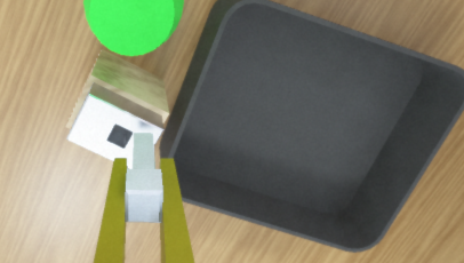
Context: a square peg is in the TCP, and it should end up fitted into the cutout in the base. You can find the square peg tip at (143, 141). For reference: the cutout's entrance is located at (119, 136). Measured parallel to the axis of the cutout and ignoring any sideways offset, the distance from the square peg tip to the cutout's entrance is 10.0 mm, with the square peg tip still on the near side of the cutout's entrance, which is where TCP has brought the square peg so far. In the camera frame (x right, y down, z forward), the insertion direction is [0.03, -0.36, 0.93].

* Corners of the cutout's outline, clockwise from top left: (114, 122), (134, 132), (124, 149), (105, 140)
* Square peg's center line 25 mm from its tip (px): (143, 168)
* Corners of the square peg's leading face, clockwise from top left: (133, 132), (153, 132), (152, 151), (133, 150)
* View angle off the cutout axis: 22 deg
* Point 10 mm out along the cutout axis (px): (118, 145)
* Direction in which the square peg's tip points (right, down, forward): [0.03, -0.36, 0.93]
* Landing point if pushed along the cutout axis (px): (143, 133)
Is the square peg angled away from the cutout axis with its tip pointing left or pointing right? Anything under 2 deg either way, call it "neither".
neither
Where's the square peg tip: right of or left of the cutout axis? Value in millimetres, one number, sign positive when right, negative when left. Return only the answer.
+10.0
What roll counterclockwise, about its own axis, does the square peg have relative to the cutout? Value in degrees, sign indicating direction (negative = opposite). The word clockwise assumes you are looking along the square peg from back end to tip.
+26
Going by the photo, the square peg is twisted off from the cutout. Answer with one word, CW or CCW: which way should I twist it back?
CW
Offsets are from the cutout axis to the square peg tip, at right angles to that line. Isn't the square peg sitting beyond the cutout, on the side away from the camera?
No
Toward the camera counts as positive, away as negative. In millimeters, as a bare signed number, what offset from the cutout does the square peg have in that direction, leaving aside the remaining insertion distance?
2.1
